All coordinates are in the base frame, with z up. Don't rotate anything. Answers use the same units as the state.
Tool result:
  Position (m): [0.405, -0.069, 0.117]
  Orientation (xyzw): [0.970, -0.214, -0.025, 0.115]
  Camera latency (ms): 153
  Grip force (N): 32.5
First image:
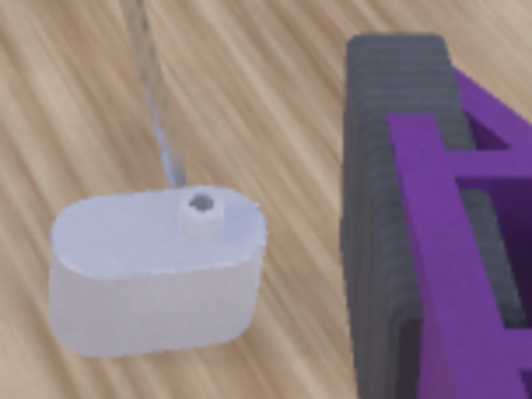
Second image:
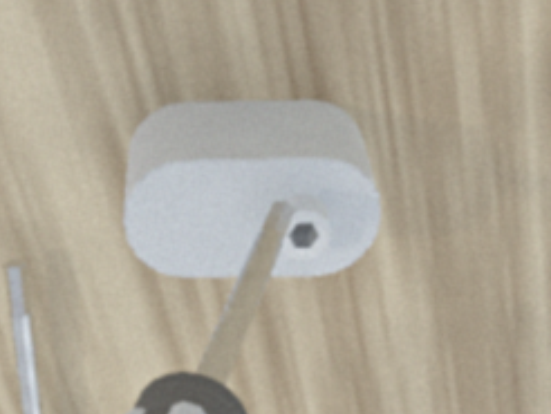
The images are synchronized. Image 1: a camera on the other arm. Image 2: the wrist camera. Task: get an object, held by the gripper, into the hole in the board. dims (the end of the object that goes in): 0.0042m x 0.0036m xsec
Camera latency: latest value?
153 ms
